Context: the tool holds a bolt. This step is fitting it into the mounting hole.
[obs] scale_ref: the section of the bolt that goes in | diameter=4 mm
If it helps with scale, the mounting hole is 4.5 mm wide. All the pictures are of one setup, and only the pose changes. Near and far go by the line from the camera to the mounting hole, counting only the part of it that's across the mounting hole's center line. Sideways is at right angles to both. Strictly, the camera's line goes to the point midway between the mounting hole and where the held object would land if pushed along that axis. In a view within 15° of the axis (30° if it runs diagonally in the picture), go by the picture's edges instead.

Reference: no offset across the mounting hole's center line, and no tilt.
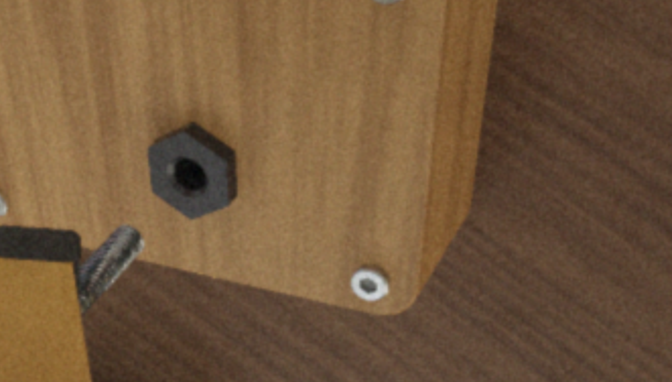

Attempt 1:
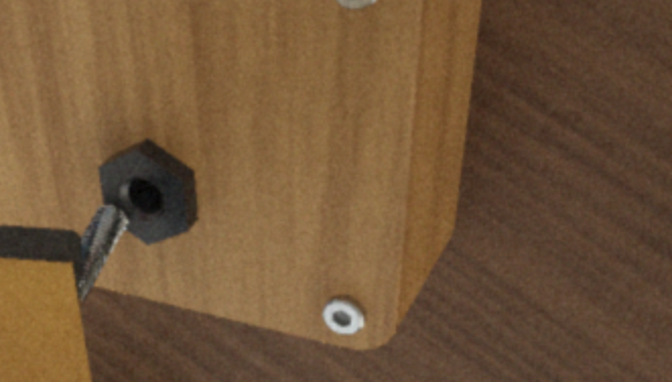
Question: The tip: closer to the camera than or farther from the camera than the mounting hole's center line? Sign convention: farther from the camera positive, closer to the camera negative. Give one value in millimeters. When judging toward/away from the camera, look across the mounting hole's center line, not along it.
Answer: +5.0
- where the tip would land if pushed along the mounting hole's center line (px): (113, 215)
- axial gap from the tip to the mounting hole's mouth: 0.5 mm

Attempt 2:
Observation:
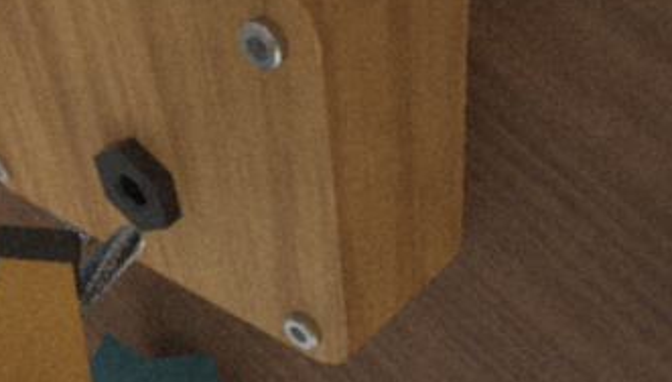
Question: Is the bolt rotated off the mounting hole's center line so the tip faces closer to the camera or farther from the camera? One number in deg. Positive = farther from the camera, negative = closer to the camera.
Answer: +20
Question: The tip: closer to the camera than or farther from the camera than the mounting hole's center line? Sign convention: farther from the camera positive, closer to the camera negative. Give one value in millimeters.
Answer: -0.1
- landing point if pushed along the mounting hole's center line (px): (151, 220)
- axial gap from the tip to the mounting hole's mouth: 3.5 mm

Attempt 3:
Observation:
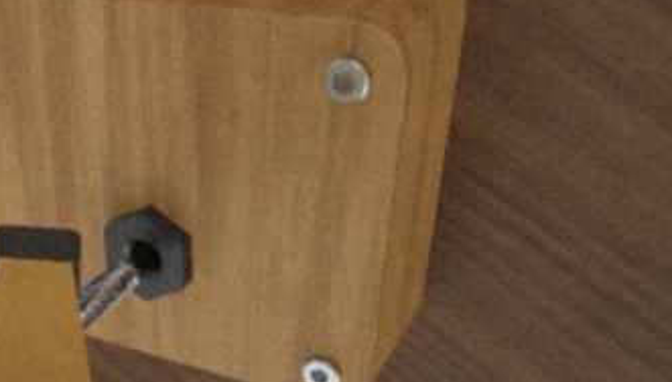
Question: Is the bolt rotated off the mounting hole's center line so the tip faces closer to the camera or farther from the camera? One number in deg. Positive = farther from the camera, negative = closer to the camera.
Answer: +8
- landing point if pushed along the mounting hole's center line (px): (142, 258)
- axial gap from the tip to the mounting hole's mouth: 4.5 mm

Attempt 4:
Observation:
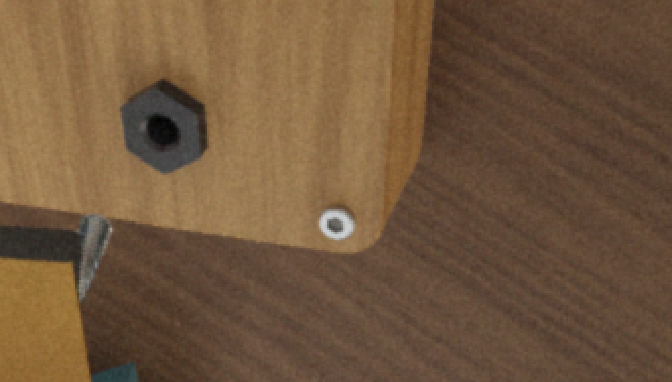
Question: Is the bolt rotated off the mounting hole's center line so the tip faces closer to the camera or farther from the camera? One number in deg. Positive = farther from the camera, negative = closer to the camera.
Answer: +6
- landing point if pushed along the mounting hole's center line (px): (168, 137)
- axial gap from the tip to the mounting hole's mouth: 21.1 mm

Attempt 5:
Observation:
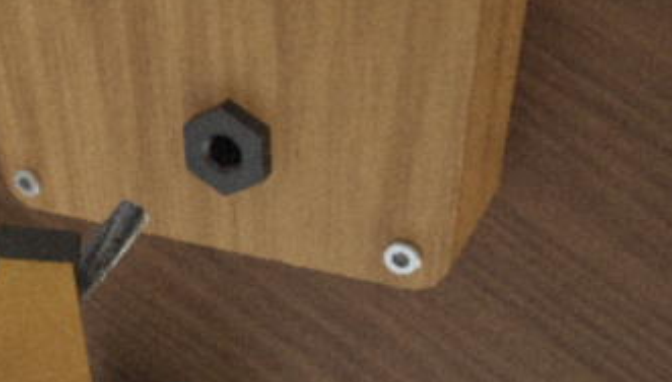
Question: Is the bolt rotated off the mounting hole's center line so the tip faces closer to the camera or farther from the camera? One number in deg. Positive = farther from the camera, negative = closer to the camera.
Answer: -8
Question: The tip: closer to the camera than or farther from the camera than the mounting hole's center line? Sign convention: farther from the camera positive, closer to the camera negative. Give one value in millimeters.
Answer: -2.4
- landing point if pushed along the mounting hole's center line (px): (215, 126)
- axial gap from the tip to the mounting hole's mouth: 20.5 mm

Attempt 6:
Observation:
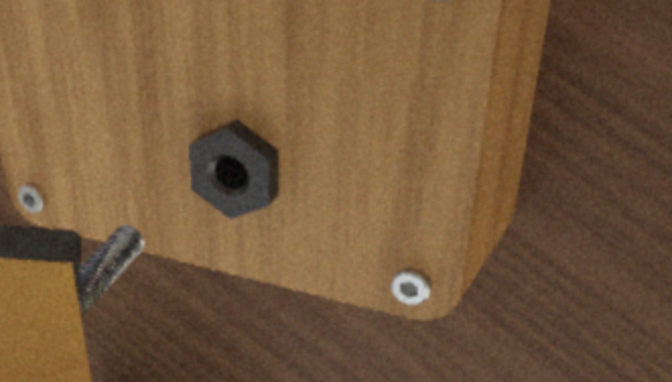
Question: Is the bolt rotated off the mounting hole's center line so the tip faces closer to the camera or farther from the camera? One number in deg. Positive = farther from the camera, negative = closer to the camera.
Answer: 0
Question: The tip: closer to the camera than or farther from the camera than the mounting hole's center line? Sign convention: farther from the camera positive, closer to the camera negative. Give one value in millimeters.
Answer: +2.7
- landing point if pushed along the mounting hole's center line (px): (200, 171)
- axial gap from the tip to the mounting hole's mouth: 16.6 mm
